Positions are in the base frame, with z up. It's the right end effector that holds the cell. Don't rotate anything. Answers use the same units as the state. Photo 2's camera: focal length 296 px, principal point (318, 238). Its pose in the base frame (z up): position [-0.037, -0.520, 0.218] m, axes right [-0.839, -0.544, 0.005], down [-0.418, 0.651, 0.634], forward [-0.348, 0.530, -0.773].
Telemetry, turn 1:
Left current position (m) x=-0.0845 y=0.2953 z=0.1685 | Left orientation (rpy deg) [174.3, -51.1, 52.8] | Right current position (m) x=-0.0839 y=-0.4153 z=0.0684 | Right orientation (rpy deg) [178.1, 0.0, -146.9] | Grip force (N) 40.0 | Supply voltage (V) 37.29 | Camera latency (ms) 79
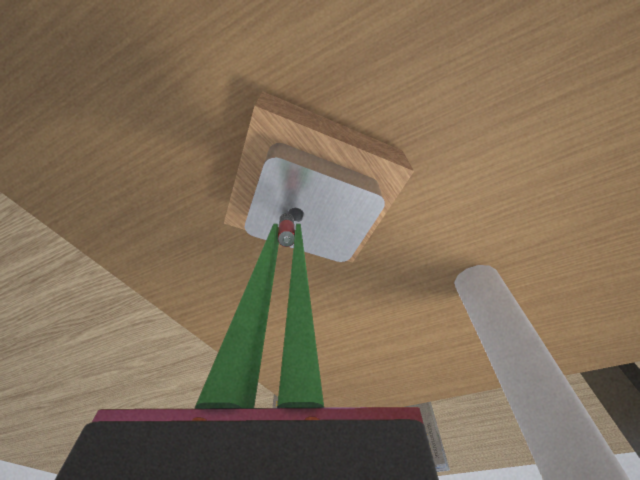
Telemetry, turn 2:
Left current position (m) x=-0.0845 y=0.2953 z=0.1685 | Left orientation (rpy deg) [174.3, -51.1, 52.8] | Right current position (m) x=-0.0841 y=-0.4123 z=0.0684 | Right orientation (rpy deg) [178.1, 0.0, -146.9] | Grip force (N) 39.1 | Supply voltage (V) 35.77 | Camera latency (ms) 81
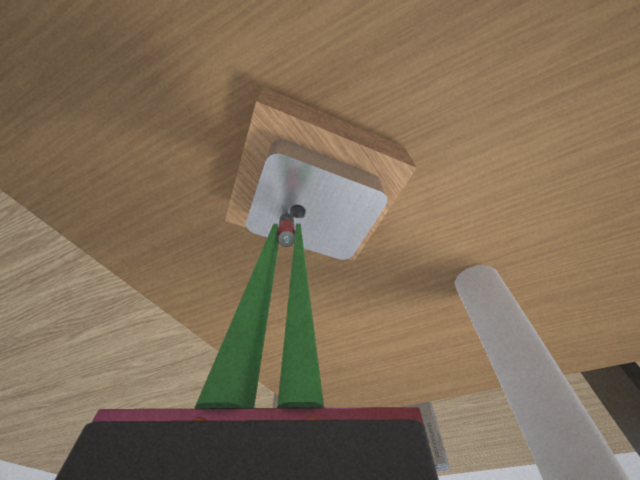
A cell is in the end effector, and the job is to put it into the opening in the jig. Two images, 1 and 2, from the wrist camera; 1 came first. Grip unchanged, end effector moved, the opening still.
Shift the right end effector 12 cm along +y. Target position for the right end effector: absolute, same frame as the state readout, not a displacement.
x=-0.0841 y=-0.2923 z=0.0684

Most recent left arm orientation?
[174.3, -51.1, 52.8]
